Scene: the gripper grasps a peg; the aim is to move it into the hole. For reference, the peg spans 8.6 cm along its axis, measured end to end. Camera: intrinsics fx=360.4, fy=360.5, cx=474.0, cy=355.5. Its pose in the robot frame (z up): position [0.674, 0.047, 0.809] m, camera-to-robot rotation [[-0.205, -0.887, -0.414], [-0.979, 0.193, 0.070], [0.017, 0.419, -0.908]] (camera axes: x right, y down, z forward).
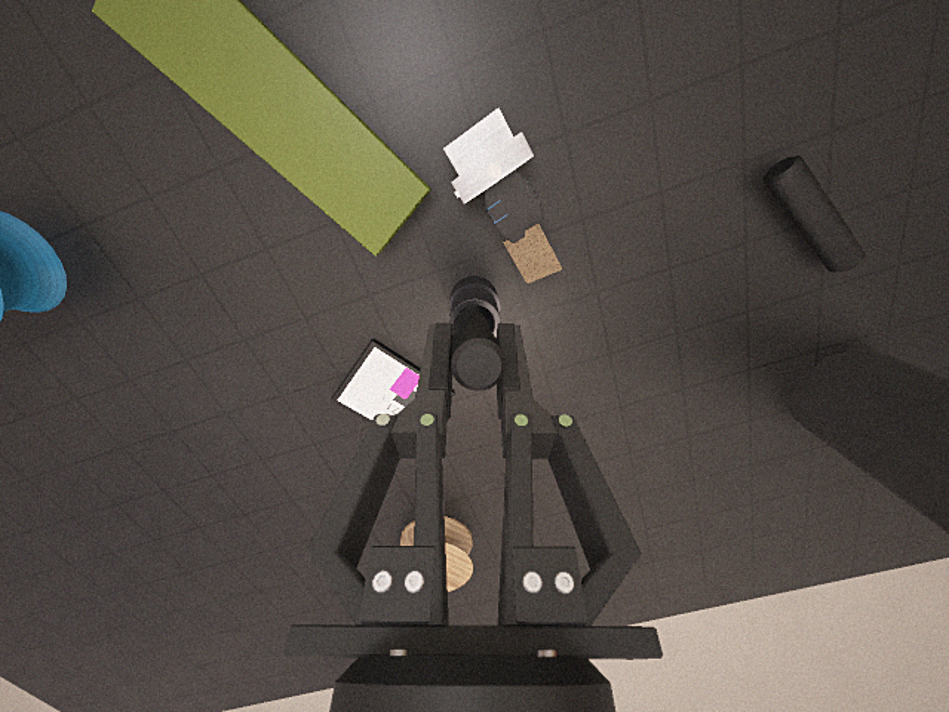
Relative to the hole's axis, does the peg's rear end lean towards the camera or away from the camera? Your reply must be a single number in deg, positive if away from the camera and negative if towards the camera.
-10
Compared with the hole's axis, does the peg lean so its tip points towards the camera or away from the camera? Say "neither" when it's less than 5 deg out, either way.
Away
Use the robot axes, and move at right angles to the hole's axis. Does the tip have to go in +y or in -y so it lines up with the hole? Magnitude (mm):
3.1 mm -y
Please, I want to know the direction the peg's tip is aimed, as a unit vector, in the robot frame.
[-0.17, 0.07, -0.98]
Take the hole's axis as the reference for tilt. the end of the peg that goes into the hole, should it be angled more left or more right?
right
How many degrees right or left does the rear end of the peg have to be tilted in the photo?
2° left.
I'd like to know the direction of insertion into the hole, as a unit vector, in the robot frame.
[0.00, 0.00, -1.00]
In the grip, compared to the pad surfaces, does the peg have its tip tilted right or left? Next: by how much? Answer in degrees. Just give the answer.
3 deg left
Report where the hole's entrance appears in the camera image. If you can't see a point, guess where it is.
(475, 324)
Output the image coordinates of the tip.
(469, 325)
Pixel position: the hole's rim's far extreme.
(475, 342)
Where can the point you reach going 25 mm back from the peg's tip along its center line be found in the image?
(471, 333)
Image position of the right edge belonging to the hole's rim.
(494, 323)
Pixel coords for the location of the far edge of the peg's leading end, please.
(470, 338)
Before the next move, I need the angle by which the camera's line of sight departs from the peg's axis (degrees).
10
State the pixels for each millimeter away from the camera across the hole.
1.6
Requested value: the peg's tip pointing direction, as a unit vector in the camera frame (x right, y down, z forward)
[-0.05, -0.25, 0.97]
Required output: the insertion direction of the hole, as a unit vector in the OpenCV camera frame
[-0.02, -0.42, 0.91]
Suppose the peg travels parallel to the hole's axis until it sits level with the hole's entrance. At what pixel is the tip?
(469, 324)
